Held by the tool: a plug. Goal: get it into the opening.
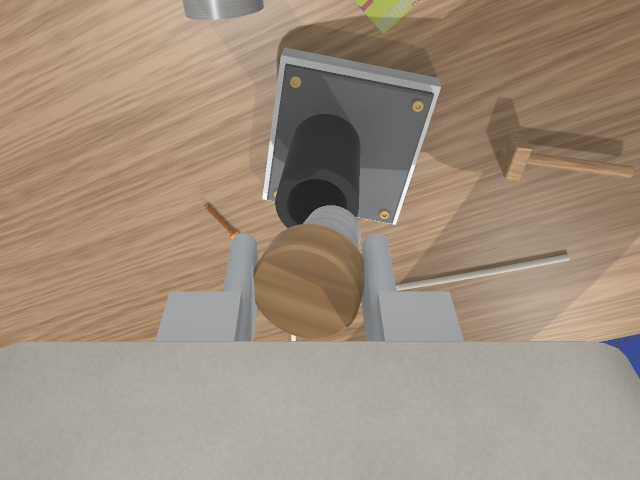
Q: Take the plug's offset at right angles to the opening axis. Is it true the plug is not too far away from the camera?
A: Yes

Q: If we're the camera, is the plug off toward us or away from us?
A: toward us

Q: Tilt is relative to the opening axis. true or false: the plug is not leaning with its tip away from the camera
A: false

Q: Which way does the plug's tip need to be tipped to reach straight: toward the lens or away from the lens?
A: Toward the lens, by 6°.

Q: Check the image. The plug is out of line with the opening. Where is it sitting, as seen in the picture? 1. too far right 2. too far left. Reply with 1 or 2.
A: 1

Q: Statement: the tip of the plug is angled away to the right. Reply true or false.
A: true

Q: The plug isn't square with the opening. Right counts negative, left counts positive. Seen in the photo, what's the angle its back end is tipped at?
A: 10°

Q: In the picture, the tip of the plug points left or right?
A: right
